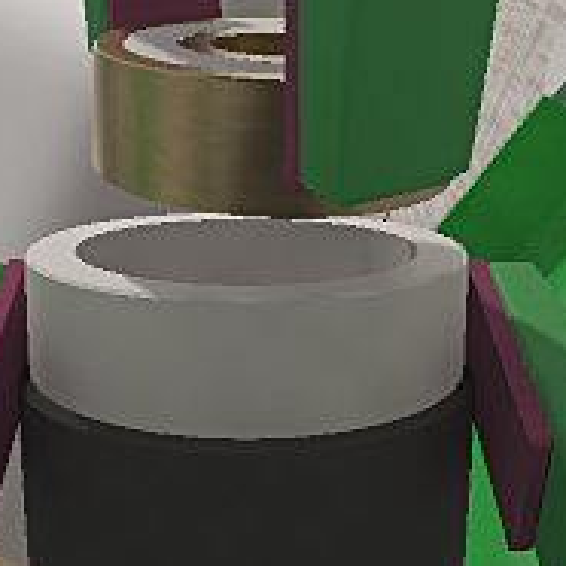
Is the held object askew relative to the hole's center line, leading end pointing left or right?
Left
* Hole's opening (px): [246, 247]
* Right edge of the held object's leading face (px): [450, 167]
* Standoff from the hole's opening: 10.4 mm
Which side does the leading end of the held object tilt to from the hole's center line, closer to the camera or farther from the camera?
Farther
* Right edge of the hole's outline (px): [416, 246]
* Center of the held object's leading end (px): [273, 161]
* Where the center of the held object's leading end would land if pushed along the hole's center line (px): [273, 257]
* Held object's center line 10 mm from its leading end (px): [277, 68]
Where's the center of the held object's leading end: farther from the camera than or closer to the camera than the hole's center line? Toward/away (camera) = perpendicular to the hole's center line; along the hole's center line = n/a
Closer
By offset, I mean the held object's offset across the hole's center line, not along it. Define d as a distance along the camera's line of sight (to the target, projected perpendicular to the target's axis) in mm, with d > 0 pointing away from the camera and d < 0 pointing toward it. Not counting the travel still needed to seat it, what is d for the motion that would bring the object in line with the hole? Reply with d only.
5.8
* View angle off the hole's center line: 79°
